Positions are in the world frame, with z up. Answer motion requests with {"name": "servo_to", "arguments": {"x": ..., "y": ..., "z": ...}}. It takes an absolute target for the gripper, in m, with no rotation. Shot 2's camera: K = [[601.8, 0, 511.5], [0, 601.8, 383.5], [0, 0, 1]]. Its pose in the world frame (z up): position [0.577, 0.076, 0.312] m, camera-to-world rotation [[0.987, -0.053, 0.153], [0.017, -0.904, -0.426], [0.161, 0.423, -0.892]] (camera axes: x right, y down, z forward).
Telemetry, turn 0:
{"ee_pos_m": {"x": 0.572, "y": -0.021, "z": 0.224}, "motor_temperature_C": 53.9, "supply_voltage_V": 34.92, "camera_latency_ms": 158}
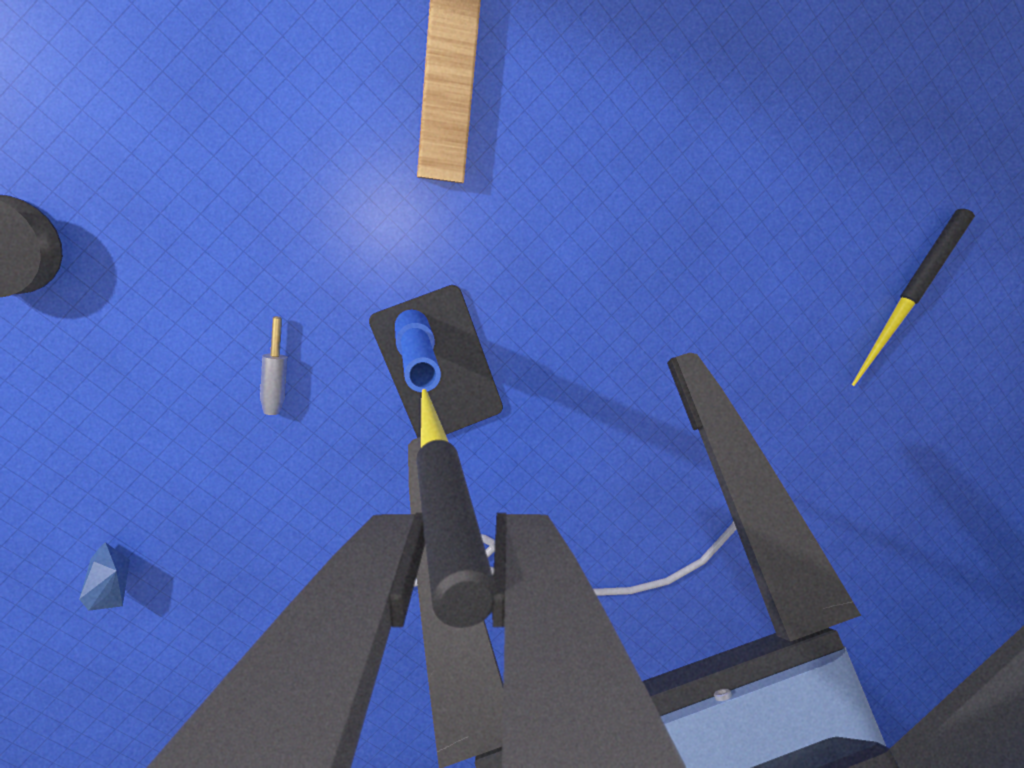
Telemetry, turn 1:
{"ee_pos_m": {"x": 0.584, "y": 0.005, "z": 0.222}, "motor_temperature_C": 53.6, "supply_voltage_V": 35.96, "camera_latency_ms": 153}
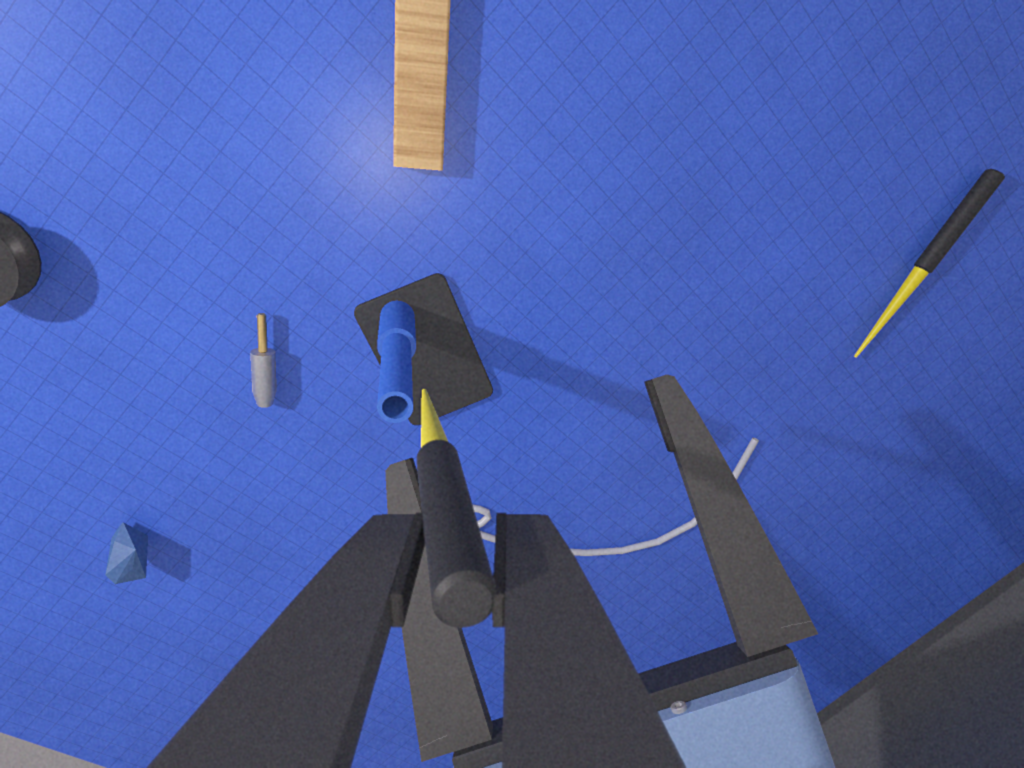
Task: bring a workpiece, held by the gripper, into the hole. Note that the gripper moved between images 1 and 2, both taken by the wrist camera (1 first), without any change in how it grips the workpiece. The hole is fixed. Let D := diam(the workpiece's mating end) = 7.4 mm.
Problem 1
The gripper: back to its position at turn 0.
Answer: {"name": "servo_to", "arguments": {"x": 0.572, "y": -0.021, "z": 0.224}}
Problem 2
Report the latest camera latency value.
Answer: 153 ms
